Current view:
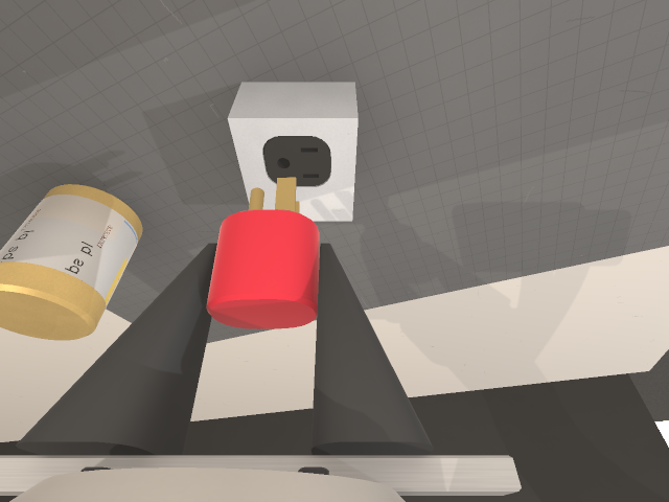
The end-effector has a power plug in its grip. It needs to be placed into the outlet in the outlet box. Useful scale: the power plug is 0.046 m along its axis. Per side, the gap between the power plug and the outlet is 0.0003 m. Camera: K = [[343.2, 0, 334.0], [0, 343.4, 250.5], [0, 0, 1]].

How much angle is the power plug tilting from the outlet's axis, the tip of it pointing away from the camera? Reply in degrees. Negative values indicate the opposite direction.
-9
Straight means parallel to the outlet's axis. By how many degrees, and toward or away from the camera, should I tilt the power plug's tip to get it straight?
9 degrees, away from the camera.
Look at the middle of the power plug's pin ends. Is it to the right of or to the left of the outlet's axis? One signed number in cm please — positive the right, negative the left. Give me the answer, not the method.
-0.72
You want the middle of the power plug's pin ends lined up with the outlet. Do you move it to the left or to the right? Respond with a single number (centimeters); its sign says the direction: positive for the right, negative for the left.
0.72
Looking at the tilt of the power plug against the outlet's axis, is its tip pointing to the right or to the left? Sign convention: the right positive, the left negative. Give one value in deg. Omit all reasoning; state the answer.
-3
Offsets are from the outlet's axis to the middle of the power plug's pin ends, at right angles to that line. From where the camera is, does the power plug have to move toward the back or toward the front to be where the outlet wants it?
back
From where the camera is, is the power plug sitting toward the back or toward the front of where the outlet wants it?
front
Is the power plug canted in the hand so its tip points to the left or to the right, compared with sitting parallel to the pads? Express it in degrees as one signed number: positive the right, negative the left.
-1
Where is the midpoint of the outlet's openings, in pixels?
[297, 163]
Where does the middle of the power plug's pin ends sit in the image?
[274, 191]
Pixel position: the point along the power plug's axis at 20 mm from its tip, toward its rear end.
[270, 238]
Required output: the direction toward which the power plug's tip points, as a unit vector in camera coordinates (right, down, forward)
[-0.03, -0.86, 0.52]
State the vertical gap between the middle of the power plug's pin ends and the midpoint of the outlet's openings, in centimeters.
2.53 cm
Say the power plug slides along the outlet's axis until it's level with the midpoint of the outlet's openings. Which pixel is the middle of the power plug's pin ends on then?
[281, 149]
